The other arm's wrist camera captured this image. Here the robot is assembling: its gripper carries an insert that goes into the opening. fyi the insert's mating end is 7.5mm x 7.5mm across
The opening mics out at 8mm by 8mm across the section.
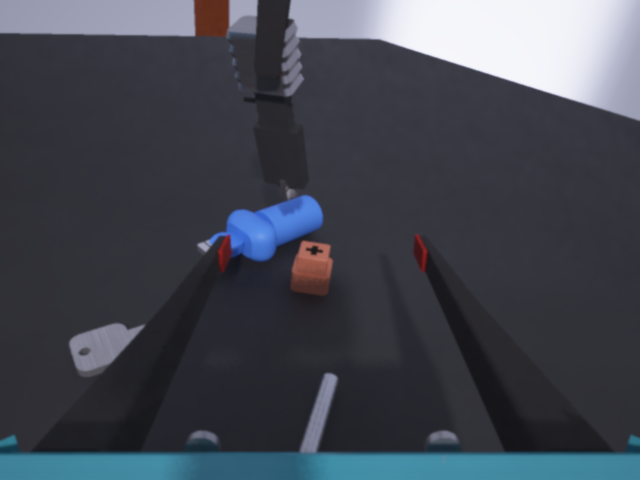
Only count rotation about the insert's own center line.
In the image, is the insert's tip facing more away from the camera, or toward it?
Away
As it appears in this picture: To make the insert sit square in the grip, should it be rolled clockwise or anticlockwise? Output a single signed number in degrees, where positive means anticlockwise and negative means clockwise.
24
